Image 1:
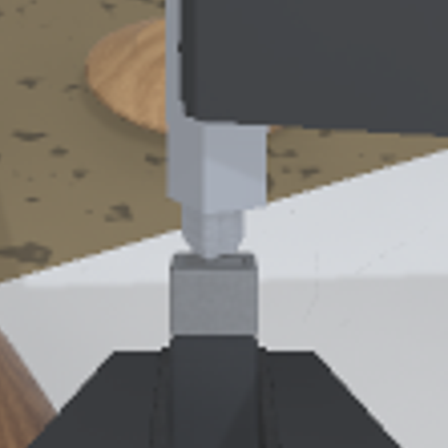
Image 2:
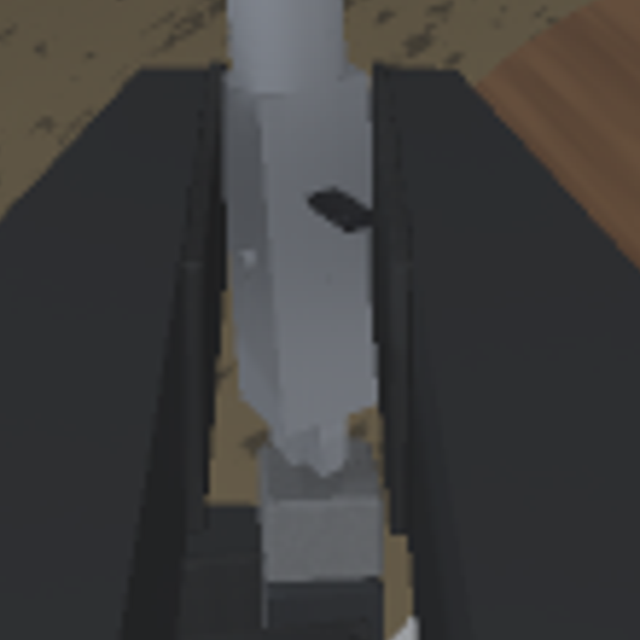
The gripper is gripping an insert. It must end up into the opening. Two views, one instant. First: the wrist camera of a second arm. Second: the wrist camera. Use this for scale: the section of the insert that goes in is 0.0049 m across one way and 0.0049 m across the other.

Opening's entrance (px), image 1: (213, 260)
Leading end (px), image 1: (215, 253)
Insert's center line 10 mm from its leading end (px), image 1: (215, 148)
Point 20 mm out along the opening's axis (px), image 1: (213, 46)
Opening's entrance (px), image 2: (318, 470)
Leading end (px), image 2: (318, 462)
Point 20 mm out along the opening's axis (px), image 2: (313, 207)
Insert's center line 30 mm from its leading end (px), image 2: (289, 61)
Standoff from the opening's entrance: 0.7 mm
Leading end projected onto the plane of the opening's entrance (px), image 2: (318, 471)
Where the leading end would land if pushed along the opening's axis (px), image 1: (215, 260)
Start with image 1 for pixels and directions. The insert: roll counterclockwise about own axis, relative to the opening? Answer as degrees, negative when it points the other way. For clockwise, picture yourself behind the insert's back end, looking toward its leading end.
25
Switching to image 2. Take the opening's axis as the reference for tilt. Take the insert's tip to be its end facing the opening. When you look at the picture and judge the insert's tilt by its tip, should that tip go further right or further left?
The tip should go further left.
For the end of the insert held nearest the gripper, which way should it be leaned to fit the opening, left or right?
right
